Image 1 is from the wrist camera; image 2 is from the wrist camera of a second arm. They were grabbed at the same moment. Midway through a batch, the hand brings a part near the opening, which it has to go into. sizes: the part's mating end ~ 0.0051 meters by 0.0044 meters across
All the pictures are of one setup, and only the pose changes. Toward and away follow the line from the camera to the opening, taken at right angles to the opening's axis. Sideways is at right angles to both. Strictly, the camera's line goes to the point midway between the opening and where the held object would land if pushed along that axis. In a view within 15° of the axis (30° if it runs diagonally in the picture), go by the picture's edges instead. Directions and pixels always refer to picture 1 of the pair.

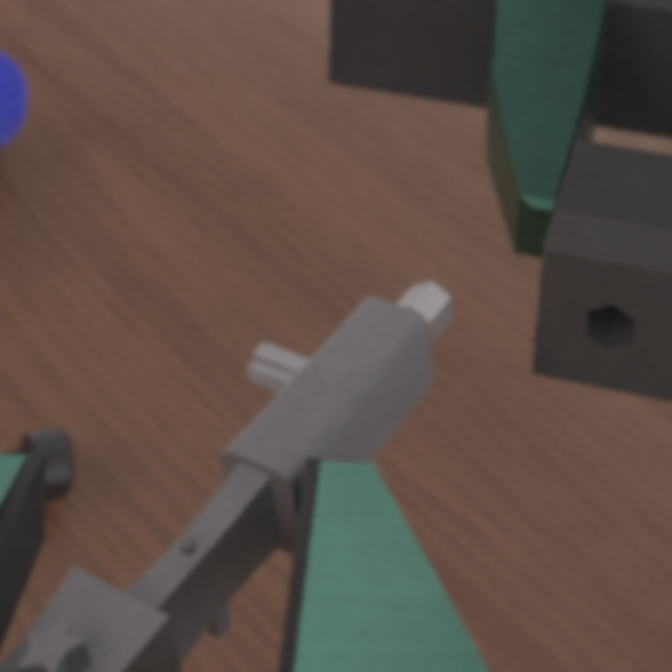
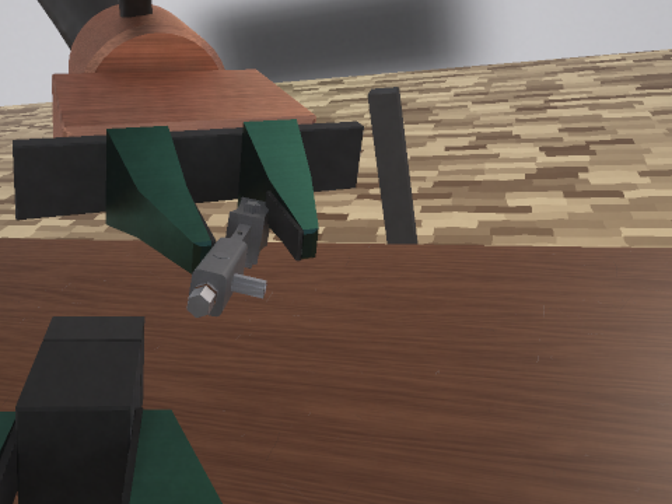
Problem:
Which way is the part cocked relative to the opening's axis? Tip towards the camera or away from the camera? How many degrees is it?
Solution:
9° towards
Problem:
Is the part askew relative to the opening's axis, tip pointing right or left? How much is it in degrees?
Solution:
15° right
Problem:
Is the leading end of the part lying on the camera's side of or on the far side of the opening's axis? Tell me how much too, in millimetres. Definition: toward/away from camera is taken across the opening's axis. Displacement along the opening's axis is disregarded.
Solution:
2.2 mm to the camera's side
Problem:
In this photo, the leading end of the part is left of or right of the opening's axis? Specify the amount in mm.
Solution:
18.0 mm left
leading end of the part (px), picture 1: (433, 300)
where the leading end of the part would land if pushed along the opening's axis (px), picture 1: (453, 255)

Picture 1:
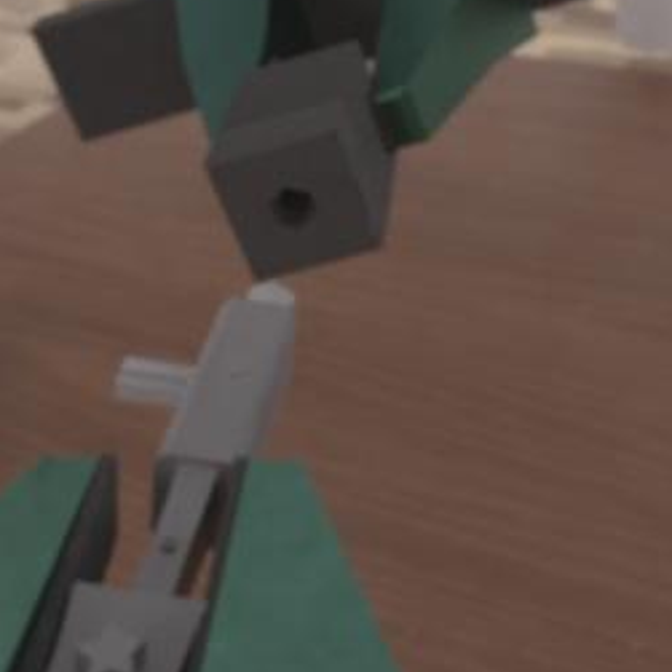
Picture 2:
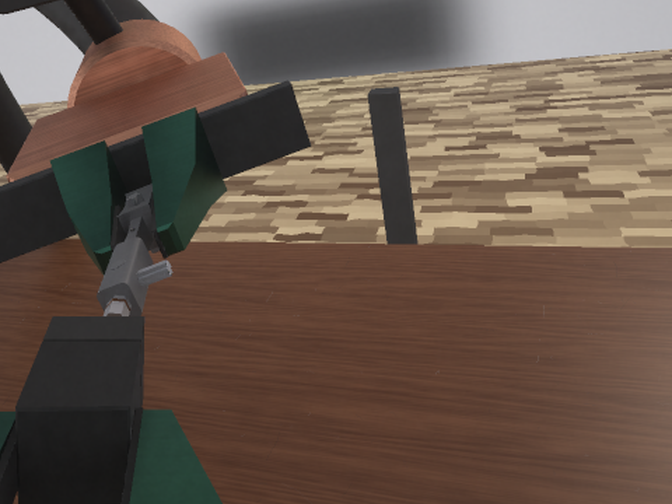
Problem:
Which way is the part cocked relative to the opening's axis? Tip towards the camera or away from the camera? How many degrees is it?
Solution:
0°
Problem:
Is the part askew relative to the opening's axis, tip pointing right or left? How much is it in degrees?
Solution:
3° right
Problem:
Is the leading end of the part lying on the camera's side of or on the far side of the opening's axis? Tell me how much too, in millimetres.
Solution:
2.0 mm to the far side
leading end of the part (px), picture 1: (271, 300)
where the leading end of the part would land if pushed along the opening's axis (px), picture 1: (293, 224)

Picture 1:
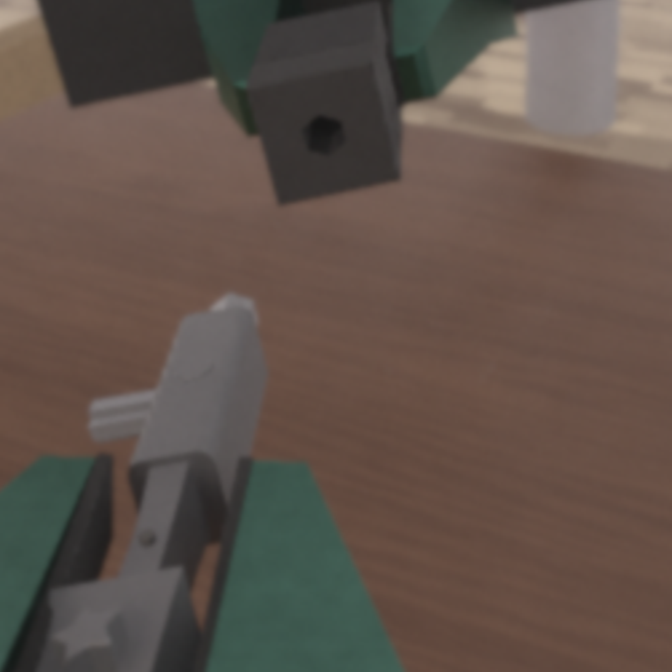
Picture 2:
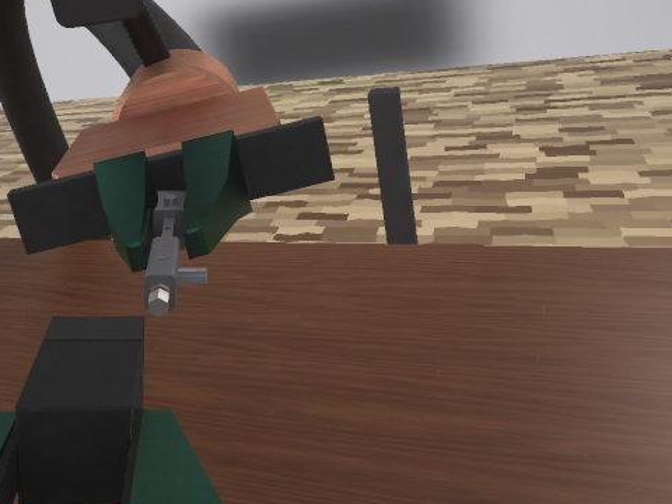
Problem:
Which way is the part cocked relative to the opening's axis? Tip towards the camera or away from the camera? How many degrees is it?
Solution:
0°
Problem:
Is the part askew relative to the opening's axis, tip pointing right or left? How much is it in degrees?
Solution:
1° right
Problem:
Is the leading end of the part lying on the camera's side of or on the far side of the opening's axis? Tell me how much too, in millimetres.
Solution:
9.2 mm to the far side
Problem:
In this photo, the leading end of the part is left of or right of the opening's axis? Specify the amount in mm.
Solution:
5.4 mm left
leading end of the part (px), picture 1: (234, 313)
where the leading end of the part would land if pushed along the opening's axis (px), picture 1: (266, 193)

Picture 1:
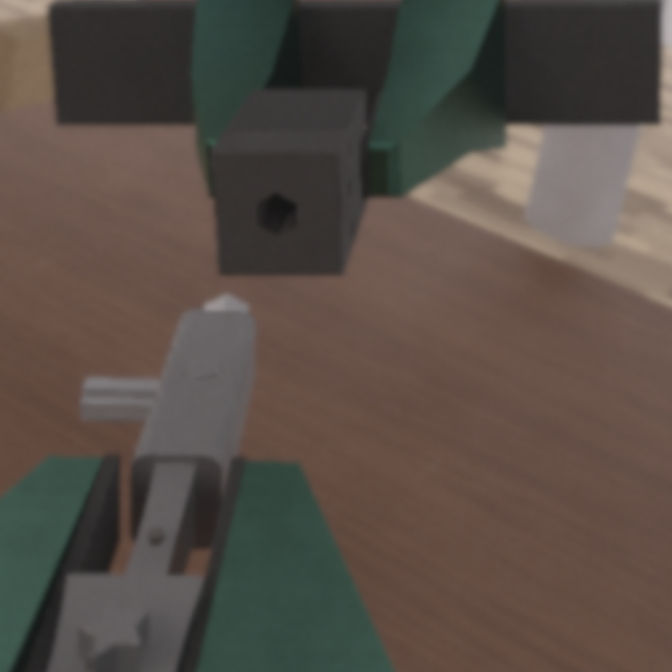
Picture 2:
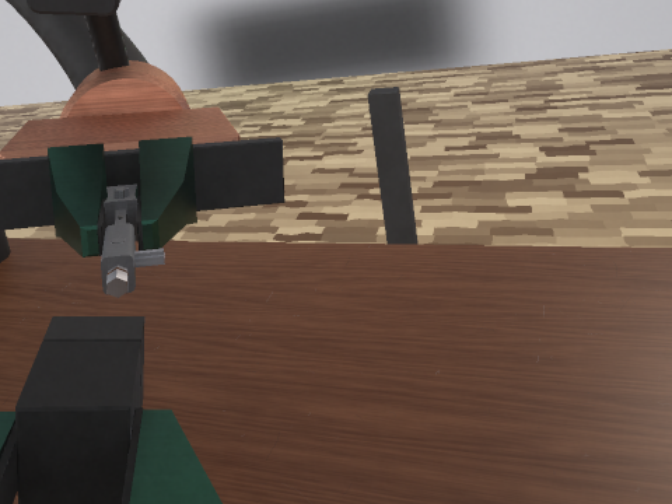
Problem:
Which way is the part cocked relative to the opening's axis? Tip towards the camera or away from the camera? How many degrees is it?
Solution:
1° towards
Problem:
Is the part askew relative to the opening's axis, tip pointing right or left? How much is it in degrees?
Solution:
6° left
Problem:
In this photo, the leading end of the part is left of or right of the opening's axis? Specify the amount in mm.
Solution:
0.1 mm left
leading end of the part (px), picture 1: (227, 314)
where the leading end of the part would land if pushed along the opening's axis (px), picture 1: (276, 214)

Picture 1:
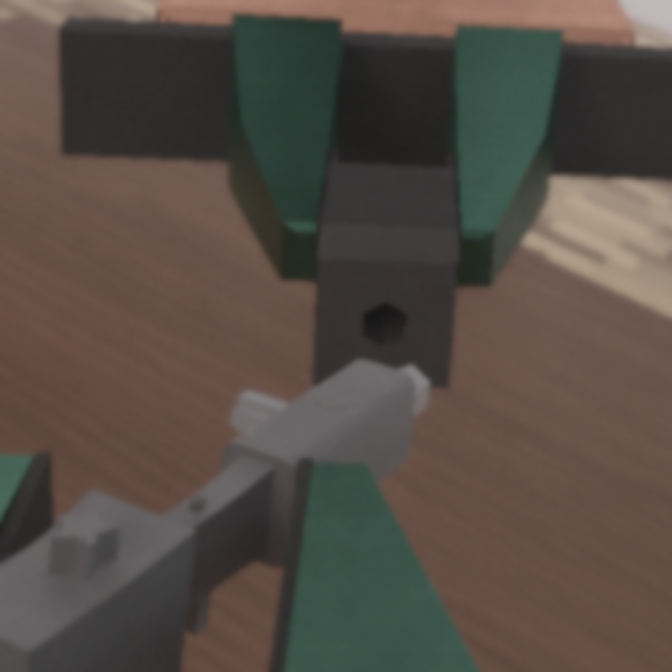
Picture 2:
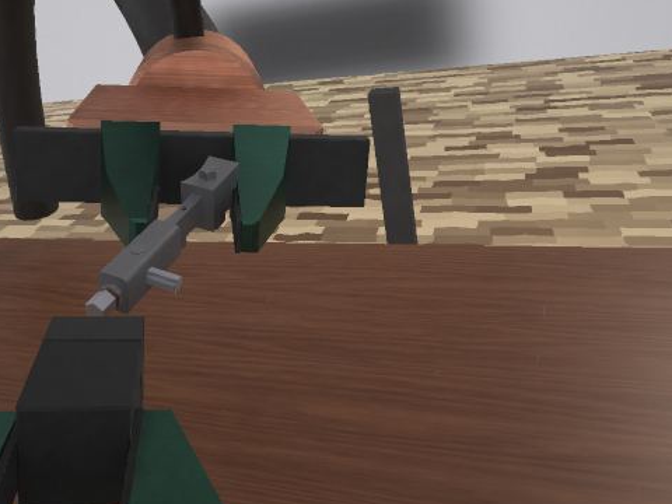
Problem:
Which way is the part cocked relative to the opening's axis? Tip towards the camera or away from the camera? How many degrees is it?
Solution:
13° away
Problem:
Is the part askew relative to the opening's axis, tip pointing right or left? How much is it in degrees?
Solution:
28° right
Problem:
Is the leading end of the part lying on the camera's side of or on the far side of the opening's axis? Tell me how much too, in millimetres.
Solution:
0.9 mm to the camera's side
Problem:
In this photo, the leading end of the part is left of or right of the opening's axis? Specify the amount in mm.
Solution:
3.0 mm right
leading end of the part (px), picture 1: (410, 387)
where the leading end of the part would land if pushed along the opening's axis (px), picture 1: (411, 317)

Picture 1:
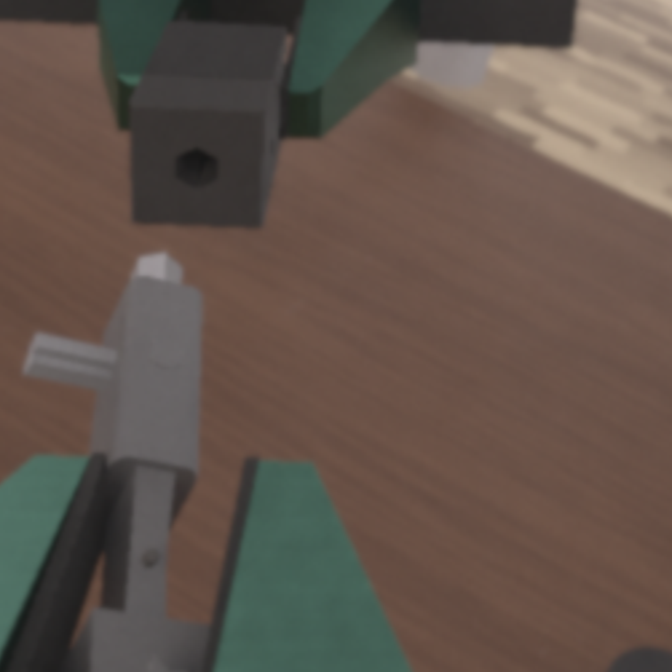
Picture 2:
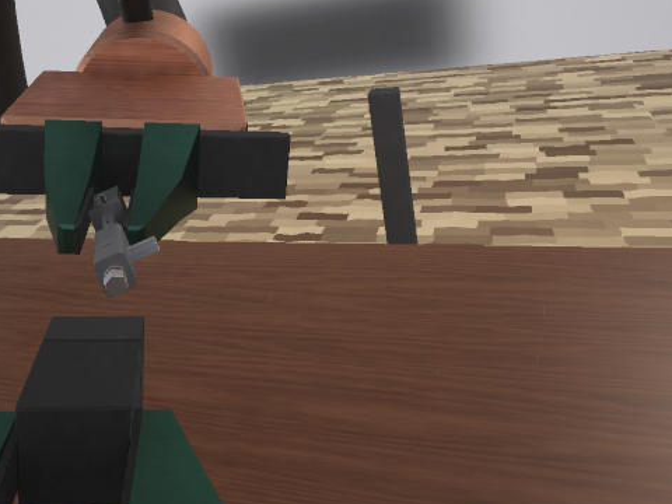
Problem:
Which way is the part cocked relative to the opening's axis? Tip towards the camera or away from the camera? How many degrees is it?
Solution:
3° towards
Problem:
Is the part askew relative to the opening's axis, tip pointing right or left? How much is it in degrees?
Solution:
10° left
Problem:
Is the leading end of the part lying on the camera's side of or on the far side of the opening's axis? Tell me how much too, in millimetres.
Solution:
1.4 mm to the camera's side
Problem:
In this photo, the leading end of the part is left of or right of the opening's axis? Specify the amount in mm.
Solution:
0.5 mm left
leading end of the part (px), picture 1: (156, 271)
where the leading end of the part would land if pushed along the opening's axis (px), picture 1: (195, 157)
